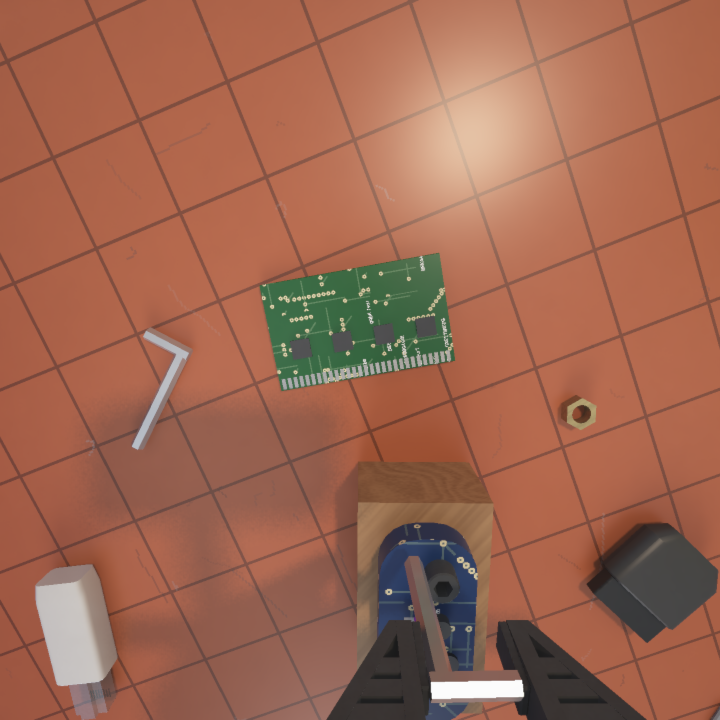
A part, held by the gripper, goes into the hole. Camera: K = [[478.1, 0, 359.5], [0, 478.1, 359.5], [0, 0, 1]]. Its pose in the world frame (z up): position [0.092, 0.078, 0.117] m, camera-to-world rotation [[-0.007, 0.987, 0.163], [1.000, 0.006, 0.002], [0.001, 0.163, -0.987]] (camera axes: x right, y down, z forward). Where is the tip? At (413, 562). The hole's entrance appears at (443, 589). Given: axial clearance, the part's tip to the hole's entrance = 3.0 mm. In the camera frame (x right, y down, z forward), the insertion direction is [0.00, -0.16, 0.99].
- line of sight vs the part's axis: 32°
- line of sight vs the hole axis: 36°
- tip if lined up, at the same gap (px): (445, 596)
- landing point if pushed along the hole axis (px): (411, 555)
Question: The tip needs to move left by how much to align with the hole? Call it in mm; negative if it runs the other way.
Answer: -6.0
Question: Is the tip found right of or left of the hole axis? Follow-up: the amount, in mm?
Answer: left, 6.0 mm
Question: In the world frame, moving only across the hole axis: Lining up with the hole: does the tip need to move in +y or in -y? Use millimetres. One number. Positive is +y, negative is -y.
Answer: 8.4
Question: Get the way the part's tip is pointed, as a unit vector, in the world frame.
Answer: [0.01, -0.03, -1.00]
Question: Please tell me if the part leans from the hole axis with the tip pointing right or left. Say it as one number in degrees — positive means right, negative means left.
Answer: -2
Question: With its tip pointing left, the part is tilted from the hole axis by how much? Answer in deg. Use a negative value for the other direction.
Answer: 2
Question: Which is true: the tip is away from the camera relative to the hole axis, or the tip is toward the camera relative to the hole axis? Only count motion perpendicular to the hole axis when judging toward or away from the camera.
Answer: toward
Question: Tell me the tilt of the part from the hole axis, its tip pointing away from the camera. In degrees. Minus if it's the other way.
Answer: 0
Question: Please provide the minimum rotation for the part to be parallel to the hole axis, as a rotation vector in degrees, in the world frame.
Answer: [1, 1, 0]
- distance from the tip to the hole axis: 12.6 mm
